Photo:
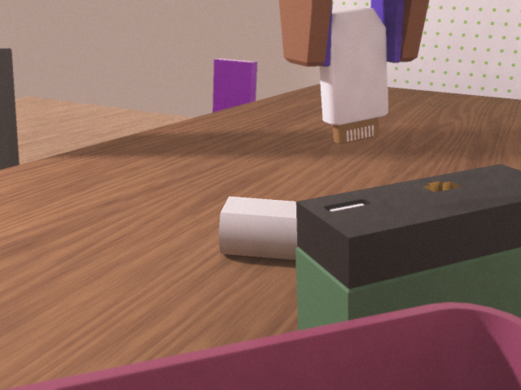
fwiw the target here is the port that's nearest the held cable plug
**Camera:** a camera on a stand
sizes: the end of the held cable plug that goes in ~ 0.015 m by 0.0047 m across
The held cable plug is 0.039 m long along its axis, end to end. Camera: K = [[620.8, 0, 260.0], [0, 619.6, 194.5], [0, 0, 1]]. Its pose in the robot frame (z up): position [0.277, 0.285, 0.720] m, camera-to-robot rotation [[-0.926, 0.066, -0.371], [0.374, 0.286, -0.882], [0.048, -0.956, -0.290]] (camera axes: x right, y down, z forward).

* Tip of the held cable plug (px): (356, 138)
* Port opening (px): (347, 205)
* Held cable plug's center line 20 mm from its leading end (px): (353, 75)
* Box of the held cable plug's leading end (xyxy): [332, 132, 381, 144]
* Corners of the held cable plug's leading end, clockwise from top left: (332, 141), (373, 132), (381, 135), (339, 144)
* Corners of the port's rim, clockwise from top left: (321, 206), (364, 198), (372, 203), (329, 211)
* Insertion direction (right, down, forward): [0.05, 0.94, 0.33]
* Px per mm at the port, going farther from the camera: 1.1
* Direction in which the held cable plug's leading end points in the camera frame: [0.10, 0.93, 0.34]
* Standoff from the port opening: 21.9 mm
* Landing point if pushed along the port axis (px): (356, 203)
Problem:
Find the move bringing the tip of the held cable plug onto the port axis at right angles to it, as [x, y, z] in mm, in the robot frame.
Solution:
[3.3, -0.2, -0.3]
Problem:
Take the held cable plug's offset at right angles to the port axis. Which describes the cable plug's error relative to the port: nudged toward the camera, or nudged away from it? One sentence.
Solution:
It's nudged away from the camera.
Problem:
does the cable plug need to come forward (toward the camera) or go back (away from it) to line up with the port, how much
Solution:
forward, 1.5 mm
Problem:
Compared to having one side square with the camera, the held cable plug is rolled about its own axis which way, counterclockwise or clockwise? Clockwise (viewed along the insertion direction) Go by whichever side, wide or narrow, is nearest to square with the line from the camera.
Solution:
Counterclockwise
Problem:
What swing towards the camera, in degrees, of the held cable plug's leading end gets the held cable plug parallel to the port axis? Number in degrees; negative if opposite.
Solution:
1.6
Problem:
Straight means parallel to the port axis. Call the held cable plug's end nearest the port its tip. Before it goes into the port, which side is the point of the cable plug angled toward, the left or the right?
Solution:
It's angled toward the right.
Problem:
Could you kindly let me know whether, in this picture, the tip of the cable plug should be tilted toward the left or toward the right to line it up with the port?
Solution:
The tip should be tilted toward the left.
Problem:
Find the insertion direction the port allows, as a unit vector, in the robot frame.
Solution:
[-0.10, 0.00, -0.99]
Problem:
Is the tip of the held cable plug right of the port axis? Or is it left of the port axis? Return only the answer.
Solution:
Right
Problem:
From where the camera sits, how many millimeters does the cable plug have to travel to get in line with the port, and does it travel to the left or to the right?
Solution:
3.0 mm, to the left
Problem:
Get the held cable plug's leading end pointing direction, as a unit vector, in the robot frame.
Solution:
[-0.16, 0.00, -0.99]
